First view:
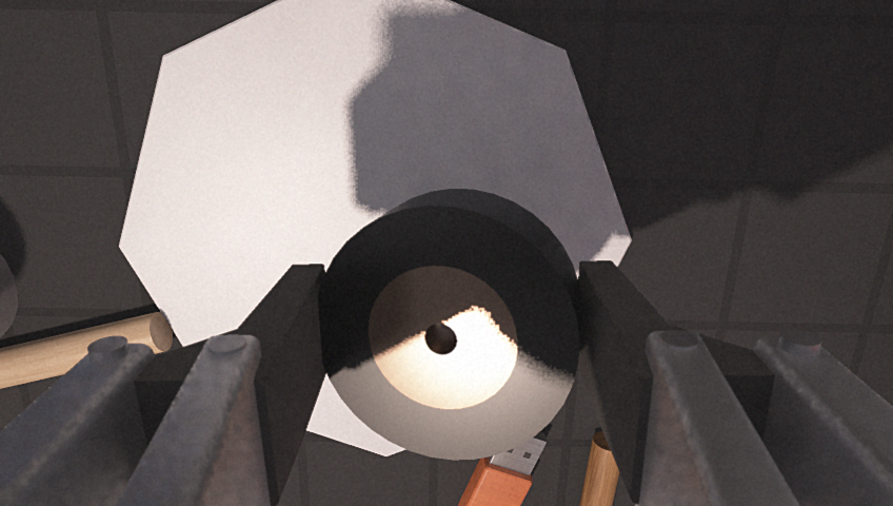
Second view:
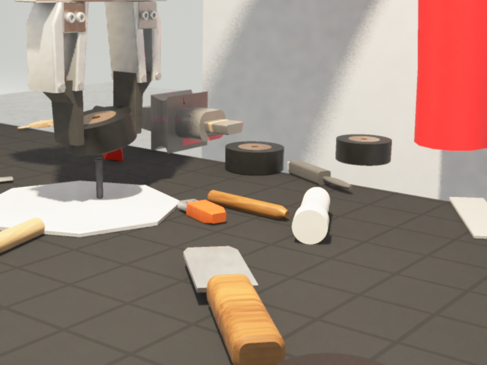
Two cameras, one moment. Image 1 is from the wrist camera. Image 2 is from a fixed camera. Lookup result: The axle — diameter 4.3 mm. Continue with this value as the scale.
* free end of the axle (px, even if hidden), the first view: [445, 285]
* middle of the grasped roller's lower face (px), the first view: [462, 303]
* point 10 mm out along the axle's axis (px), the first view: [445, 305]
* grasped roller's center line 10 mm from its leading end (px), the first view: [451, 322]
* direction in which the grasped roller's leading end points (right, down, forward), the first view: [0.23, -0.26, 0.94]
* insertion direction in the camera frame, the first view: [0.00, -0.34, 0.94]
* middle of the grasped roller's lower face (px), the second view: [102, 143]
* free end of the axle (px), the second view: [99, 158]
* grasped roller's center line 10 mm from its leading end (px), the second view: [98, 129]
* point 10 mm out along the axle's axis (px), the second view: [98, 142]
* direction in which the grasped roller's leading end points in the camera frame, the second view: [0.17, 0.92, 0.36]
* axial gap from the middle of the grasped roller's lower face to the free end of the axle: 9 mm
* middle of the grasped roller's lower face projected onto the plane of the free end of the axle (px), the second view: [102, 157]
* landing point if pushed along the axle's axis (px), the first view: [461, 285]
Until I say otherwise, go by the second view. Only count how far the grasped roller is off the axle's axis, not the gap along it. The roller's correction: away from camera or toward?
Toward the camera.
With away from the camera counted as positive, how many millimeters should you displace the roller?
-2 mm
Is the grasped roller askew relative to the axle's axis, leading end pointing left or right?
right
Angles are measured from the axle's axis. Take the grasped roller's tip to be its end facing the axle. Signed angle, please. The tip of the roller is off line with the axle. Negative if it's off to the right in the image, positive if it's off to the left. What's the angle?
-12°
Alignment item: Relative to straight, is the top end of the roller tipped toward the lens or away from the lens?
The top end is tipped 6° toward the lens.
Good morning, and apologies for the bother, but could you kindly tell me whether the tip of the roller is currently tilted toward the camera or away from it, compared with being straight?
Away
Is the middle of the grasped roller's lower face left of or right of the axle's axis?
right
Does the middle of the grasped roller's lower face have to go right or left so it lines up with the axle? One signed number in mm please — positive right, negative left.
-2
